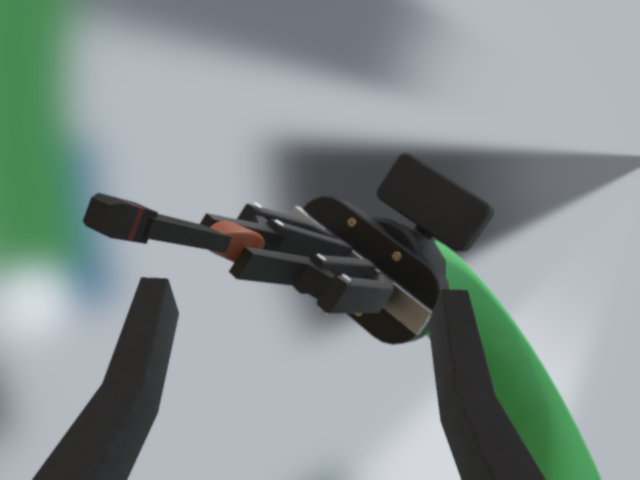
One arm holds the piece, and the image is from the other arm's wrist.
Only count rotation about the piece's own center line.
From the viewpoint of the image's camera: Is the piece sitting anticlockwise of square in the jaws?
Yes

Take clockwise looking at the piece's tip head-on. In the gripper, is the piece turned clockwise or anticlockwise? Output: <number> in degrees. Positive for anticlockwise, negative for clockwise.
15

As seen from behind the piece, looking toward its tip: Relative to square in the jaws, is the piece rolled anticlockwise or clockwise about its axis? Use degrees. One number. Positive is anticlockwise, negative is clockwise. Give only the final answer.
-15

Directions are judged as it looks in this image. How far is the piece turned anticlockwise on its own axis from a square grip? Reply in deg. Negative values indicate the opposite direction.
15
